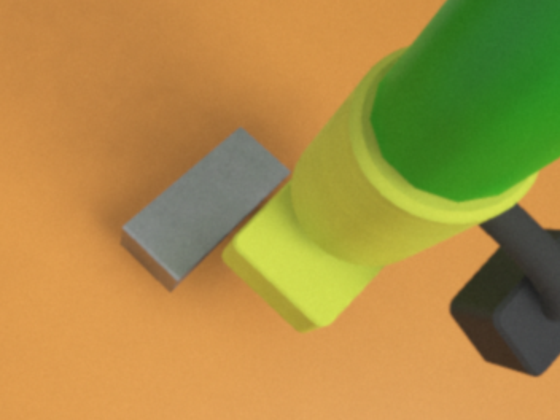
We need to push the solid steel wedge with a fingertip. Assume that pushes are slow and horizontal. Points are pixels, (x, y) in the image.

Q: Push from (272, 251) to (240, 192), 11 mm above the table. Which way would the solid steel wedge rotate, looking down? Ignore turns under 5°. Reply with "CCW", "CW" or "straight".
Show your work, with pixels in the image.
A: In the image, it goes mostly up.
The center of mass is at (191, 219).
The push's line passes right of the center of mass.
Pushing up, right of the center of mass, turns it counterclockwise.
Answer: CCW
